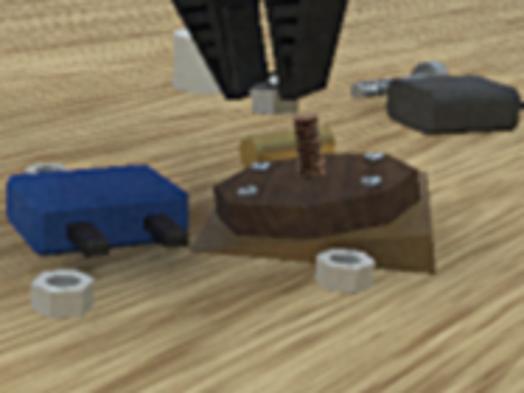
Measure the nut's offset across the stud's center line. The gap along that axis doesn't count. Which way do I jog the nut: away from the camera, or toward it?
away

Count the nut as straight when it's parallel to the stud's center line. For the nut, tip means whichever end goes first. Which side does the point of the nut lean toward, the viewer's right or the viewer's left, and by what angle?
The viewer's left, 6°

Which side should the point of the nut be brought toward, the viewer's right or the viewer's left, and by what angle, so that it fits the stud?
The viewer's right, 6°

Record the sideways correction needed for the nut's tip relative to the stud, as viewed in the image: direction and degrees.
Right, 6°

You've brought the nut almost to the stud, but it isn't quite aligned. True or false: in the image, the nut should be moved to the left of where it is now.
False

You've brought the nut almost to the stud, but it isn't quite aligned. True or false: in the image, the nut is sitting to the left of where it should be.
True
